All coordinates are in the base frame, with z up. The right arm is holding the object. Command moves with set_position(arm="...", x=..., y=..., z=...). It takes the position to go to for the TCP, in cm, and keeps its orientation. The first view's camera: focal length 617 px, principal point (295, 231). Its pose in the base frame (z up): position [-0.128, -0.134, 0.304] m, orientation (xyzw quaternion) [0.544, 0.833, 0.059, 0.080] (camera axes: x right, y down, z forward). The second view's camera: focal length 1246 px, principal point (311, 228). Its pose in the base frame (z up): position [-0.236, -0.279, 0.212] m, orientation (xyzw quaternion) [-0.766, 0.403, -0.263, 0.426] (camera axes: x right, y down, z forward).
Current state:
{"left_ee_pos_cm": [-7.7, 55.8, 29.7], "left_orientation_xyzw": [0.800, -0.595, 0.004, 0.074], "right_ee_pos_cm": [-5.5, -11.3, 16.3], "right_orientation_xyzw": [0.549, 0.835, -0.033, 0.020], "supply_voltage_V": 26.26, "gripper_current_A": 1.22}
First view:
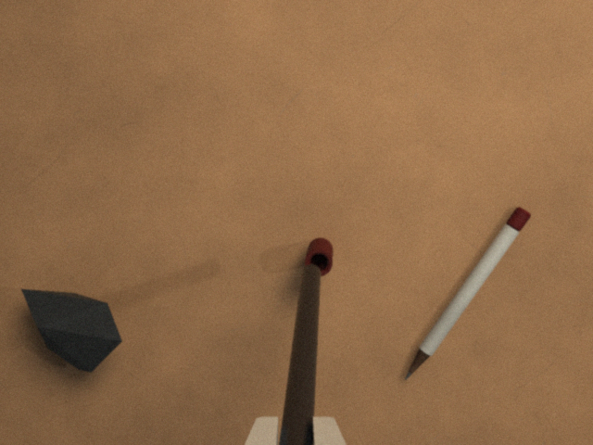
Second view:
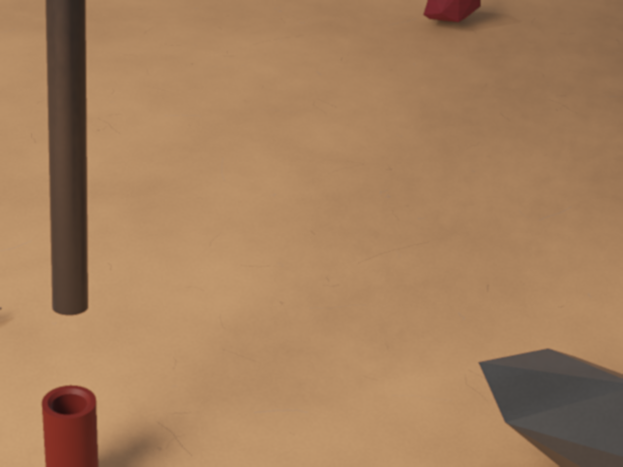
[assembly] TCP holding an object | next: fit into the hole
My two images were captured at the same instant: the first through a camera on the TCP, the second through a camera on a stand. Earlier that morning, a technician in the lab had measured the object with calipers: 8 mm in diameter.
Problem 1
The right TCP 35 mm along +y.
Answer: set_position(arm="right", x=-5.5, y=-7.8, z=16.3)

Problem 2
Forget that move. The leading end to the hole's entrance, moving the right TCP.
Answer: set_position(arm="right", x=-5.4, y=-11.0, z=13.4)
